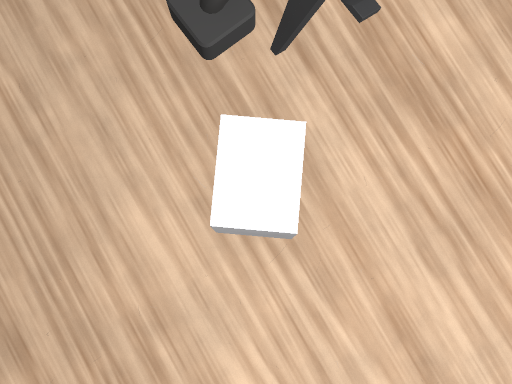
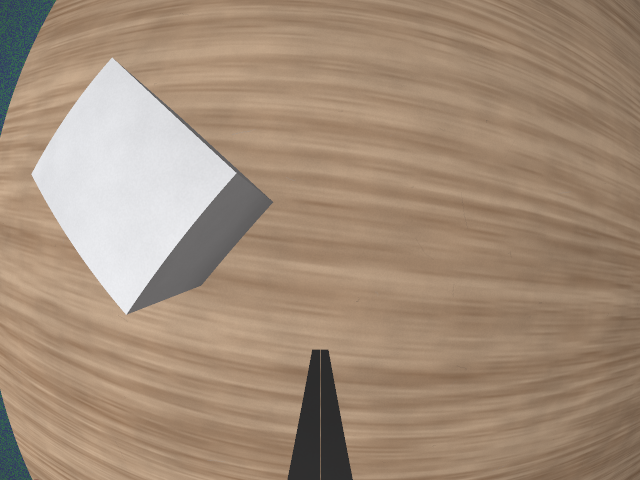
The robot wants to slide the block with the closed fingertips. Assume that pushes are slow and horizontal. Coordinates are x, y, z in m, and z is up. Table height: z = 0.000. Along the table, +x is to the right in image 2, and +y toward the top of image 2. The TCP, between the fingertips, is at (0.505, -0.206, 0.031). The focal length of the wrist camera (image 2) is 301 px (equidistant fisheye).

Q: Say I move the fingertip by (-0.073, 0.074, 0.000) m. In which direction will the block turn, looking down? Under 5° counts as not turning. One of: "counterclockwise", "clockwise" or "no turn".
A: no turn

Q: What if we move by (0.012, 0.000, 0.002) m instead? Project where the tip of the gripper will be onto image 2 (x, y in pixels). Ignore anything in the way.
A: (347, 358)
